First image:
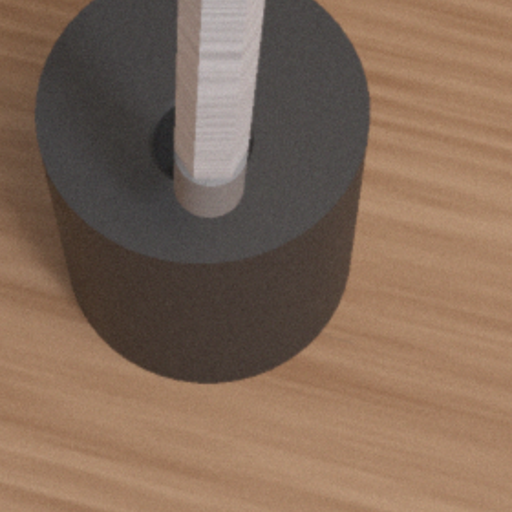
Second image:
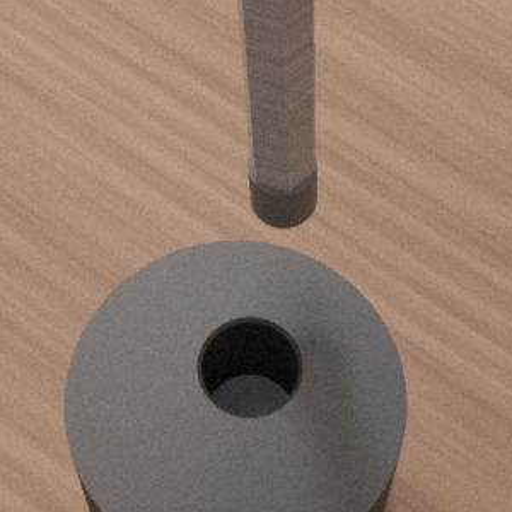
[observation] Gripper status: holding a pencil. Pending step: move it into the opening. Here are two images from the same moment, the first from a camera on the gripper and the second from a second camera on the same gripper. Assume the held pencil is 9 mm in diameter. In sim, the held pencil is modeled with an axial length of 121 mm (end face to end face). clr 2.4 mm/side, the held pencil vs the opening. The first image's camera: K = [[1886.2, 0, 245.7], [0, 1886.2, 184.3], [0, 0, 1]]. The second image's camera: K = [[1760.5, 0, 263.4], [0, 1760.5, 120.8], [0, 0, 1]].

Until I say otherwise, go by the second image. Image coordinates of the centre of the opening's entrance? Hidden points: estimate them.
(250, 366)
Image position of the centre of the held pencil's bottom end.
(284, 201)
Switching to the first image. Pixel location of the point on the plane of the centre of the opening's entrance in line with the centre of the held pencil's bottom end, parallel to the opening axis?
(211, 249)
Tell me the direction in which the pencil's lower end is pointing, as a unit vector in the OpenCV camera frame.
[-0.05, 0.39, 0.92]
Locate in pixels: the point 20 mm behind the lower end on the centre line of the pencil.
(213, 122)
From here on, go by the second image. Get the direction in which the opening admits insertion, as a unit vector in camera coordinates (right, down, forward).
[-0.01, 0.45, 0.90]
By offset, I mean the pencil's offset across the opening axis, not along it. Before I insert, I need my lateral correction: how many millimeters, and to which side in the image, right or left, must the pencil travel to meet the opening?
4.2 mm, left
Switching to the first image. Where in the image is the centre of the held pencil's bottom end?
(208, 188)
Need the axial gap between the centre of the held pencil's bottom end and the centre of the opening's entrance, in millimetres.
21.1
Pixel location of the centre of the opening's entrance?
(201, 140)
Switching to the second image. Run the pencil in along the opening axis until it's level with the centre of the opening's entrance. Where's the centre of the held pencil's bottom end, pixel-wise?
(281, 260)
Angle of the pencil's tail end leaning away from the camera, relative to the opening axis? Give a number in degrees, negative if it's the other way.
1.7
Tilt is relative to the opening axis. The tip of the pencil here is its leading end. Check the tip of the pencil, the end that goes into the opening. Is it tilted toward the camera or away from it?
Toward the camera
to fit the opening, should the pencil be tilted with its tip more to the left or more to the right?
left
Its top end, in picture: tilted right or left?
left
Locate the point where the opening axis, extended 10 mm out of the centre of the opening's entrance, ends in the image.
(250, 343)
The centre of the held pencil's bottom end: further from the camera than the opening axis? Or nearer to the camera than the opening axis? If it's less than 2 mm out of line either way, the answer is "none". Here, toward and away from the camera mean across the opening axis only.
further
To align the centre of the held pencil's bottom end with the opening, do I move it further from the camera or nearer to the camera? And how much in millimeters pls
16.4 mm nearer
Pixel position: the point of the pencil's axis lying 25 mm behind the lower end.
(280, 113)
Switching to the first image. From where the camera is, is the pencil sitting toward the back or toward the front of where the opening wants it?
front
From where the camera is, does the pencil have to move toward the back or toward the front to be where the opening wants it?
back
